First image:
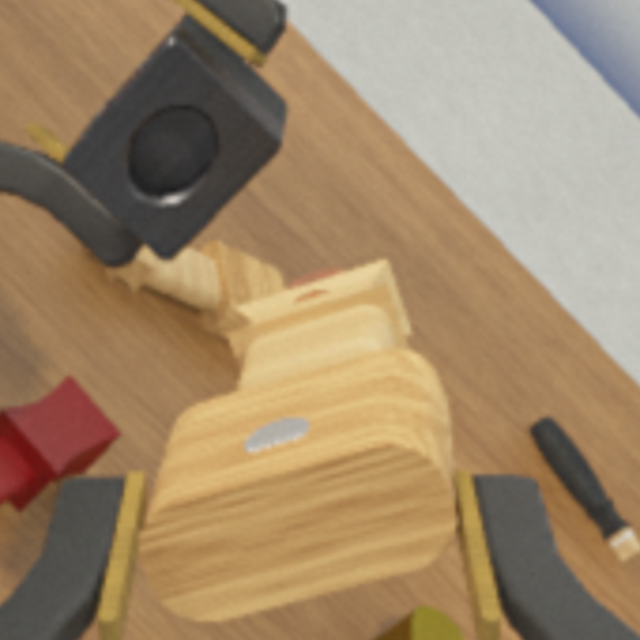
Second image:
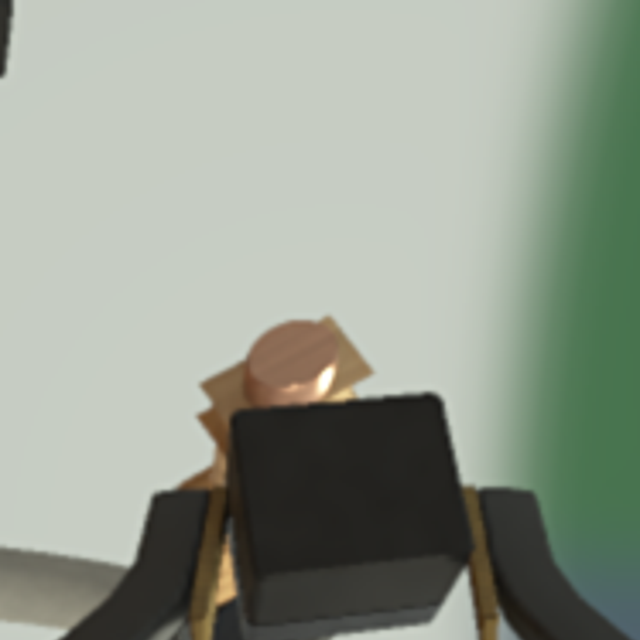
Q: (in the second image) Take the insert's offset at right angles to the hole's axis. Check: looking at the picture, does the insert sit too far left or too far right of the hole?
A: Too far left
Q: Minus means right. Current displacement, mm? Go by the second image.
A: 11.3 mm
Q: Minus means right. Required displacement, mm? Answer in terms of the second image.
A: -11.3 mm
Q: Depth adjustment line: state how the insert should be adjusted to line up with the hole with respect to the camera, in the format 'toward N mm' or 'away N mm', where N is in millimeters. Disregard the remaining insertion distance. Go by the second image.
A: toward 31.1 mm
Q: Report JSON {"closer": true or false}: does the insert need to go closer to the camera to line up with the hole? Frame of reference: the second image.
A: {"closer": true}
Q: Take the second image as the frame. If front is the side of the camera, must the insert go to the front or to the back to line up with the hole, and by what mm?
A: To the front, 31.1 mm.
